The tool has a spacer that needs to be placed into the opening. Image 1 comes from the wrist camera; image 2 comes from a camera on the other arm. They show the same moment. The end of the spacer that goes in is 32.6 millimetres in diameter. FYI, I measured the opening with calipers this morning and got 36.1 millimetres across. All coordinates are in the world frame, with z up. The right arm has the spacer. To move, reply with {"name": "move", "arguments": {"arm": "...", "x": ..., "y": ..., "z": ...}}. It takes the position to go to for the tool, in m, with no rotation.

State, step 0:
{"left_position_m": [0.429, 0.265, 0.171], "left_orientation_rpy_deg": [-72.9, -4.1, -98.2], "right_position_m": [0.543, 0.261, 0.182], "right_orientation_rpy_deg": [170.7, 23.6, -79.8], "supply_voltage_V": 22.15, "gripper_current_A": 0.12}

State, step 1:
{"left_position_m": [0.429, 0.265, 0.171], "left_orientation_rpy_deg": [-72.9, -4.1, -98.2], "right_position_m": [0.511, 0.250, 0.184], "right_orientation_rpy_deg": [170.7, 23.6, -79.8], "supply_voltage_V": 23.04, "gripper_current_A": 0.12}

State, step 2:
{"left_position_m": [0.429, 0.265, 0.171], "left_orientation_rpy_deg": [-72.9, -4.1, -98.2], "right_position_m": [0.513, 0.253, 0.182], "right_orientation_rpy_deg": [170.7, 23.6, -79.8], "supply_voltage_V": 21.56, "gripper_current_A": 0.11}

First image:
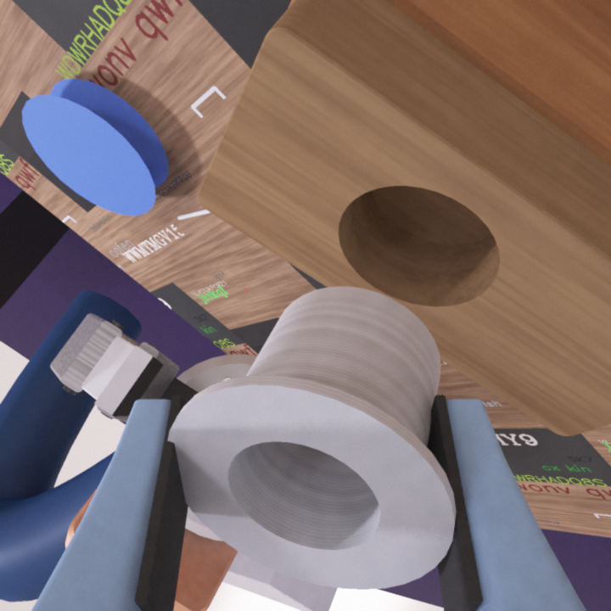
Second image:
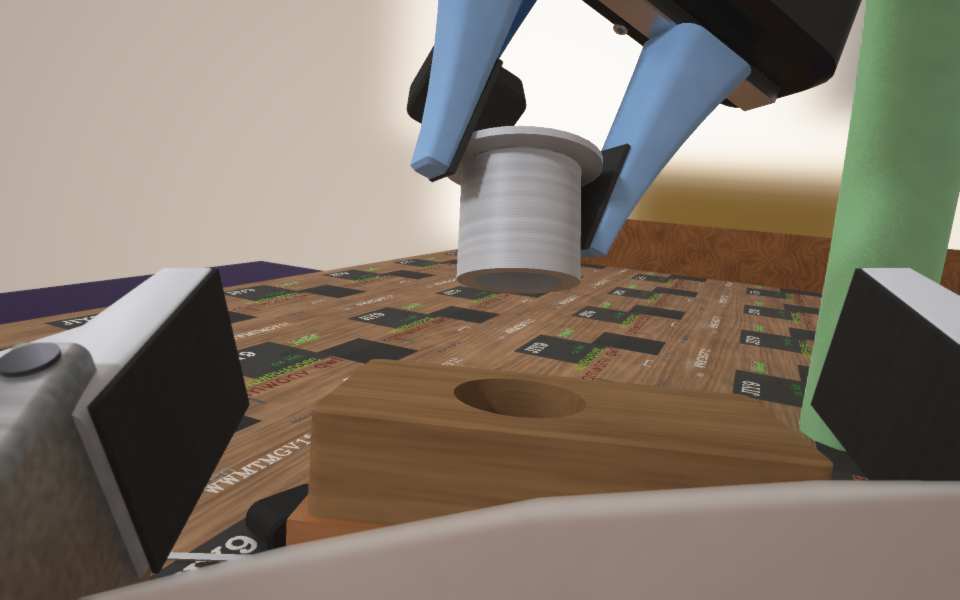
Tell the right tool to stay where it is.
{"name": "move", "arguments": {"arm": "right", "x": 0.513, "y": 0.253, "z": 0.182}}
